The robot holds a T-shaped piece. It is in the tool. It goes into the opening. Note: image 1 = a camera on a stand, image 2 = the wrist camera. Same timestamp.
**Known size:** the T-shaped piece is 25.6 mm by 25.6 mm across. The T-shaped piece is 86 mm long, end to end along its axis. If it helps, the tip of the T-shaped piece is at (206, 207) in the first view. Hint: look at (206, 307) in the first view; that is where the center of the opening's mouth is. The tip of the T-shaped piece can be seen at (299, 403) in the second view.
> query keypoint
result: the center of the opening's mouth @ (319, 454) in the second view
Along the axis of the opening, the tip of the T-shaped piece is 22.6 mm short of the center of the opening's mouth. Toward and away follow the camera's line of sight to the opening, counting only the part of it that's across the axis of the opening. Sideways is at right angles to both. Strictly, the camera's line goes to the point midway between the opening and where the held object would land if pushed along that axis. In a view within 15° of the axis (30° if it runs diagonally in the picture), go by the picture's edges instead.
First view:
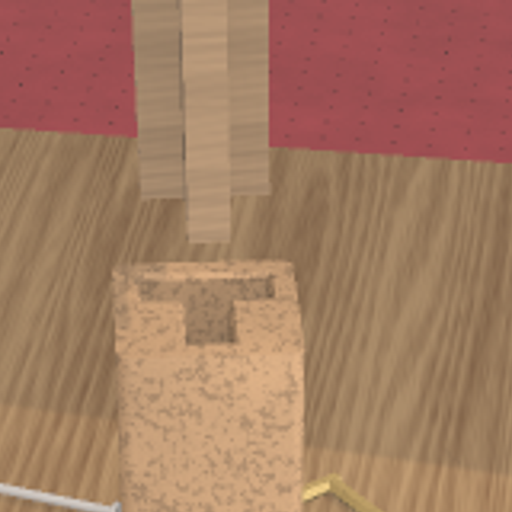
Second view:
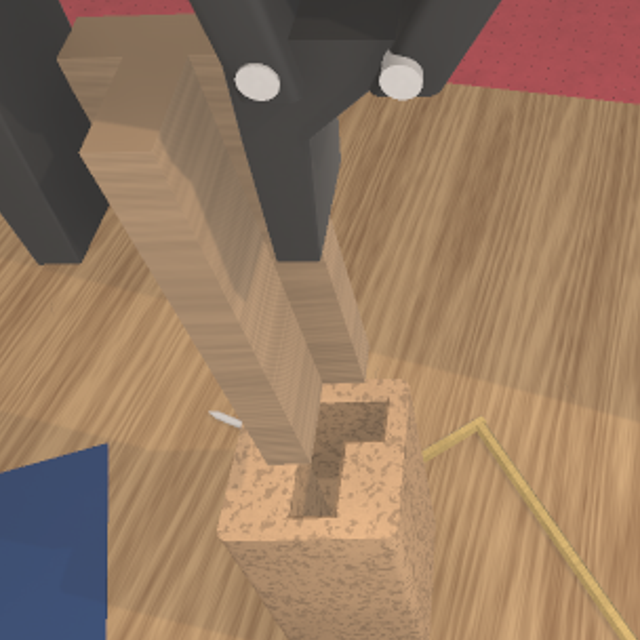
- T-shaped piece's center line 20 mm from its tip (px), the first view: (203, 116)
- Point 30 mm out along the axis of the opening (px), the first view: (205, 172)
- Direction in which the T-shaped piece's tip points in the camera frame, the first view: [0.00, 0.73, 0.69]
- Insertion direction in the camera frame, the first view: [-0.01, 0.76, 0.65]
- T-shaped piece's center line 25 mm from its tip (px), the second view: (268, 337)
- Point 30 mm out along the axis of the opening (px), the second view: (291, 382)
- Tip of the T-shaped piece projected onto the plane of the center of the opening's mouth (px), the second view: (319, 455)
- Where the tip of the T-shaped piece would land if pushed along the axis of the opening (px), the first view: (207, 308)

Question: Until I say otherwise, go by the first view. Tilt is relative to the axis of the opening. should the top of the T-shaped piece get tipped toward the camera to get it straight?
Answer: no

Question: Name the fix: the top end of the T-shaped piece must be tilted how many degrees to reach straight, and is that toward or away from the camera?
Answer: 3 degrees away from the camera
